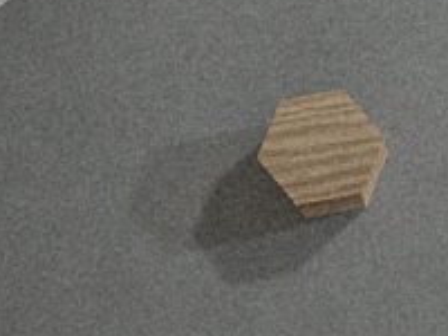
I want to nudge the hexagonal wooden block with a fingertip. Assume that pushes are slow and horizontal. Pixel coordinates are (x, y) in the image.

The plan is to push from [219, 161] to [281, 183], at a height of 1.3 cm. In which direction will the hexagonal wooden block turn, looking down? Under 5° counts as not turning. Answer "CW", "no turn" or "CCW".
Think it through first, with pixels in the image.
In the image, it goes mostly right.
The center of mass is at [324, 154].
The push's line passes below the center of mass.
Pushing right, below the center of mass, turns it counterclockwise.
Answer: CCW
